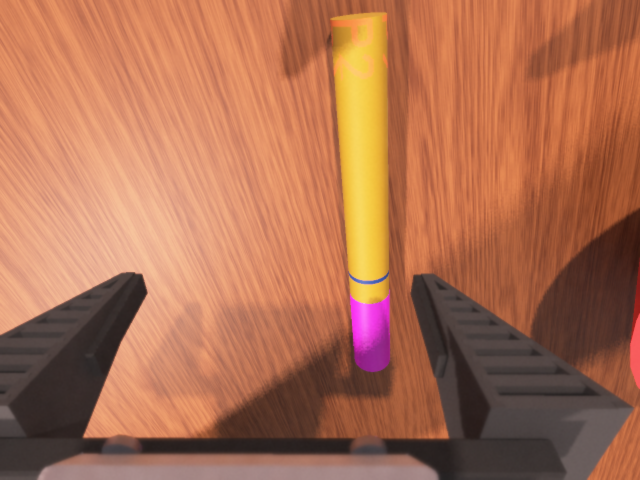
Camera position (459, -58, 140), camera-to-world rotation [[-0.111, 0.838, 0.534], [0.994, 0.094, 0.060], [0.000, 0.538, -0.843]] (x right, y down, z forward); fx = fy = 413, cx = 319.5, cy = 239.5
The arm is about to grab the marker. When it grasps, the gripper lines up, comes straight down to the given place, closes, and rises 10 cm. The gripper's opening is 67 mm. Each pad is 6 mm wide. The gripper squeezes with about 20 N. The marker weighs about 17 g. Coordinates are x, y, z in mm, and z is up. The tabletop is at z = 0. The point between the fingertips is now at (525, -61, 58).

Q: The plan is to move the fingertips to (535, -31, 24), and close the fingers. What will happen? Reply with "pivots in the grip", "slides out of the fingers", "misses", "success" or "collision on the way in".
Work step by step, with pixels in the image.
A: Open fingertips: (276, 250) and (474, 251)
Their height above the table: 24 mm
Way in: clear.
Between the pads: nothing. They close 8 mm short of it.
Answer: misses

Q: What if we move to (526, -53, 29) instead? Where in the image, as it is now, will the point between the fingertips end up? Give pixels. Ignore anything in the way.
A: (313, 228)

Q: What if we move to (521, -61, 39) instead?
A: (285, 231)

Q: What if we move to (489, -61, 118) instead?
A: (243, 391)

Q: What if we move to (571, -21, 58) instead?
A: (399, 406)

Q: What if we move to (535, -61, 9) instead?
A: (288, 219)

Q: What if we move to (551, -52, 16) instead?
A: (309, 268)

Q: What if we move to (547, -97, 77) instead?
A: (114, 393)
